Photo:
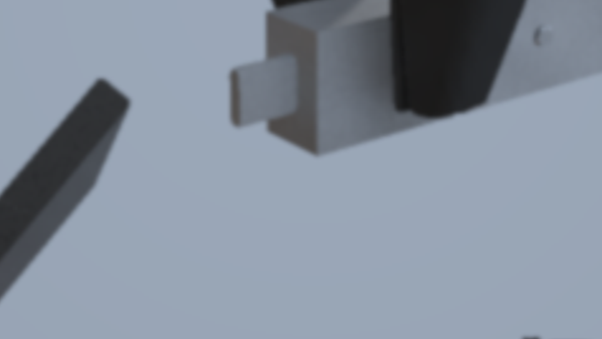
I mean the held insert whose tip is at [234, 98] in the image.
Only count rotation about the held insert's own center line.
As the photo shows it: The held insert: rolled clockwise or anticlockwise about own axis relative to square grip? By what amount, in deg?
Clockwise, 5.1°
